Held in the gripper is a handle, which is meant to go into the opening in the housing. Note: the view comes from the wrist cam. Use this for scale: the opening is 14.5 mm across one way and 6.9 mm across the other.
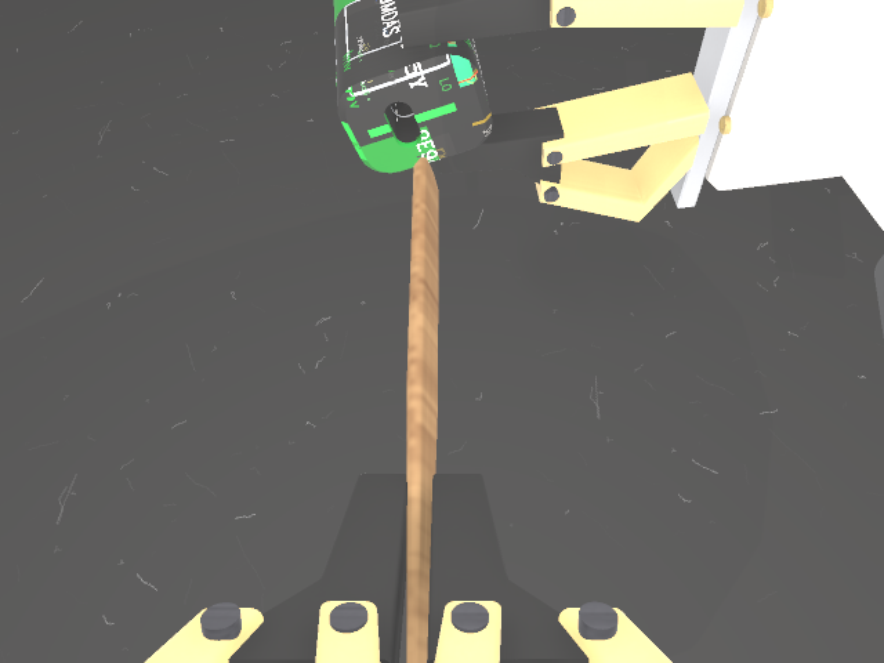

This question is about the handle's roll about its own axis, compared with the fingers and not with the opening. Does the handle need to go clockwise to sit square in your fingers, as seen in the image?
Yes

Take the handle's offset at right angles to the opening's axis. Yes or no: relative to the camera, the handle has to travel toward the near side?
No

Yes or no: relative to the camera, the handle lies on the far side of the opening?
No

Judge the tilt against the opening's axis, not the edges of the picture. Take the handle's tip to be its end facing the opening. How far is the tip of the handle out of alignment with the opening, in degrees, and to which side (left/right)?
6 degrees, right

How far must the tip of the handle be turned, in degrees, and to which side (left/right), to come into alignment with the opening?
6 degrees, left

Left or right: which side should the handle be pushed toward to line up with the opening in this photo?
left

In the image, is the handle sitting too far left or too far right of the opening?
Right
